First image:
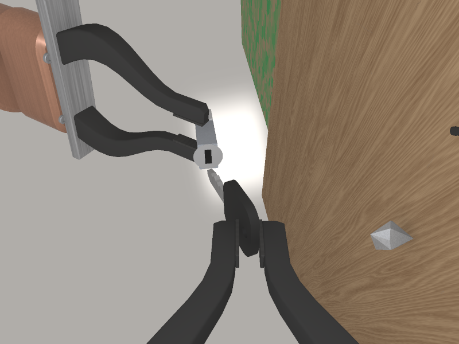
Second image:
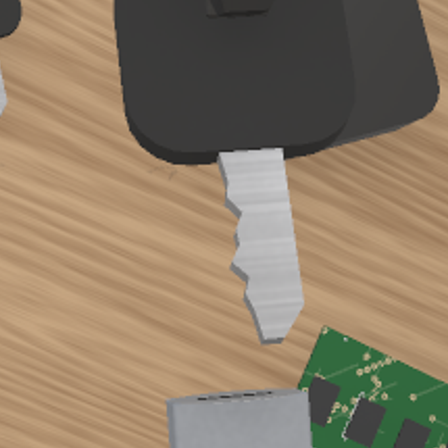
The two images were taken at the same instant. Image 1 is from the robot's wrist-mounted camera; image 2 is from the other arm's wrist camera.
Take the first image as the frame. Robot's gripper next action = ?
Tilt the gripped key's rear end 16.1° to the left, pivoting on its leading end. Shift the gripped key 4.0 mm nearer to the camera. Then guide it straight in.
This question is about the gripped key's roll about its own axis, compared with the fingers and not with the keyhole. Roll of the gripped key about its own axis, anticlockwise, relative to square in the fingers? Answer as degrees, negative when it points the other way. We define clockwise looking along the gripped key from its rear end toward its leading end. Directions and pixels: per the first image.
0.2
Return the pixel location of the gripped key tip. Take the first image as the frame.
(209, 171)
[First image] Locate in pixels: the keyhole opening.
(208, 156)
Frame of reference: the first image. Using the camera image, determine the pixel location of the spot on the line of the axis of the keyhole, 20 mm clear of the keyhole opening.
(212, 186)
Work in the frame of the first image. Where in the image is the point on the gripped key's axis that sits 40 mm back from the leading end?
(252, 236)
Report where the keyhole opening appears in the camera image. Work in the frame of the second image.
(235, 396)
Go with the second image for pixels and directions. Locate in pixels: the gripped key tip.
(272, 341)
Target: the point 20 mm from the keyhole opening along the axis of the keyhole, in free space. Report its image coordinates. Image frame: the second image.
(218, 183)
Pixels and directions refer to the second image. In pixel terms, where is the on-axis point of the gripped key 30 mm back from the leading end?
(233, 51)
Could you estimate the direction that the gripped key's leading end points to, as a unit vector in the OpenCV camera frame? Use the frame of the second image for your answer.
[0.12, 0.97, -0.20]
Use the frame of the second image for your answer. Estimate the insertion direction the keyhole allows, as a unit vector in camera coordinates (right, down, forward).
[0.08, 0.99, 0.07]
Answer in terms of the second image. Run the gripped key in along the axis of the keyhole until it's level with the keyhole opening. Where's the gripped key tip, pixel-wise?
(276, 392)
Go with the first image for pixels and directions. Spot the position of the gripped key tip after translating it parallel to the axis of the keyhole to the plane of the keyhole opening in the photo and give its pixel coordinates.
(208, 164)
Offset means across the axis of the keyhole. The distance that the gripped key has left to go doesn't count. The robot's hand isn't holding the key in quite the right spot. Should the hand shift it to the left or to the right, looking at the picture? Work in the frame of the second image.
It should shift it to the left.
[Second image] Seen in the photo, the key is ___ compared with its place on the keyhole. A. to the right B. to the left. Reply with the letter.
A
